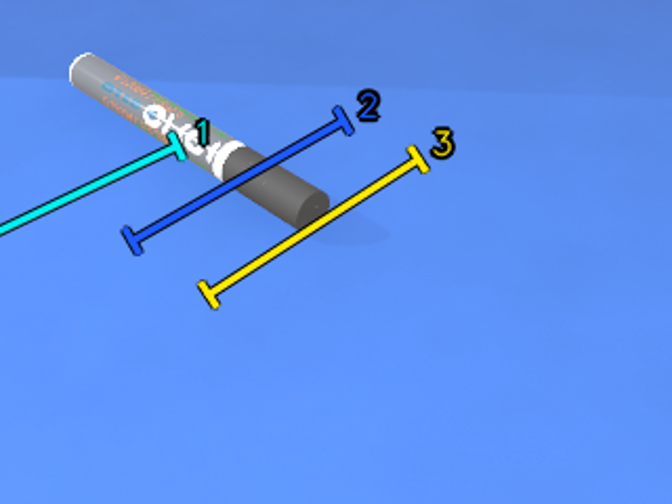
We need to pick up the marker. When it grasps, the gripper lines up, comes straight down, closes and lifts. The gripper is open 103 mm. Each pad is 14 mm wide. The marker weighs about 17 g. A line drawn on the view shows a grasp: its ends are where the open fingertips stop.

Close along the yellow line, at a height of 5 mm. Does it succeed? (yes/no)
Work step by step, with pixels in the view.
Open fingertips: [208, 294] and [418, 159]
Way in: clear.
The fingers overlap it by 11 mm from their tips.
Width at the pads: 15 mm
Once gripped, the pads press on it head-on.
Weight: about 17 g
Center of mass: [188, 135], 69 mm horizontally from the middle of where it's gripped
The pads can hold that.
Answer: yes
